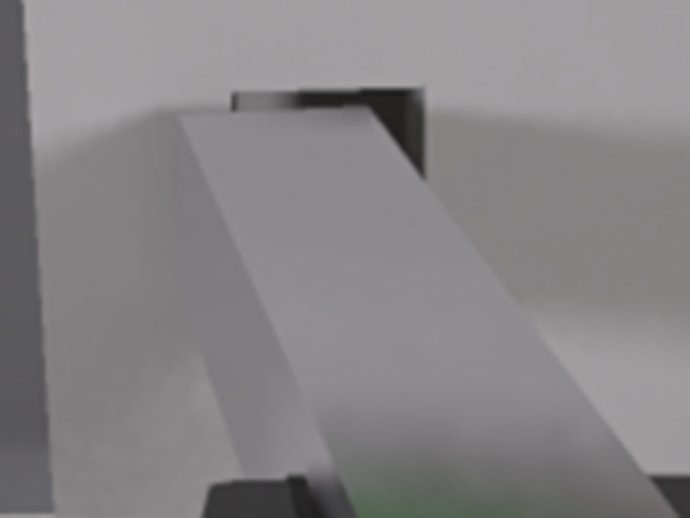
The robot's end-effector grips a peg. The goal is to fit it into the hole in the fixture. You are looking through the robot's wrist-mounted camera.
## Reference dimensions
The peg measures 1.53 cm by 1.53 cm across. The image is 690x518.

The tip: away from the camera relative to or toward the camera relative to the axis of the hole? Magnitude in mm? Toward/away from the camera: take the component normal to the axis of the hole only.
Away, 0.7 mm
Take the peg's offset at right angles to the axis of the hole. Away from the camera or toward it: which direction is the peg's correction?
Toward the camera.
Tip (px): (272, 200)
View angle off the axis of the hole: 16 degrees
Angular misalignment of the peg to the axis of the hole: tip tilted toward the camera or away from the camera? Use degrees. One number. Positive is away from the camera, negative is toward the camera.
-4
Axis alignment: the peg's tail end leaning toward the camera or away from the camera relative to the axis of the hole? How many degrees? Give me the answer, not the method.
Away, 4 degrees
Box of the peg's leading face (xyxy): [178, 106, 367, 292]
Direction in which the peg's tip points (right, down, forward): [-0.10, -0.34, 0.93]
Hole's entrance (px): (329, 181)
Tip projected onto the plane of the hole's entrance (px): (271, 194)
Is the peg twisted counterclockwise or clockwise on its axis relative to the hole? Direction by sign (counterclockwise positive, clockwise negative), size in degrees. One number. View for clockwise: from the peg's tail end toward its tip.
-2
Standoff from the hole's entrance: 1.9 mm
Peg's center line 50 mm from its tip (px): (425, 493)
